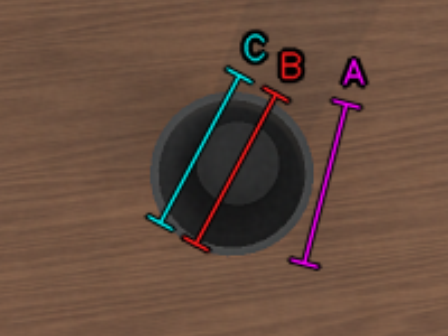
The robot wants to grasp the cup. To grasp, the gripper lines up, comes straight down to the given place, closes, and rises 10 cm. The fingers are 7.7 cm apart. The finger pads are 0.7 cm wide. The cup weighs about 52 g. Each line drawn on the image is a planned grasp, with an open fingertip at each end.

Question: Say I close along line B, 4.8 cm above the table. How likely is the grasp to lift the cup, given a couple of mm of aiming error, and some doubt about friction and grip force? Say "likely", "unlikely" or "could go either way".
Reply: likely
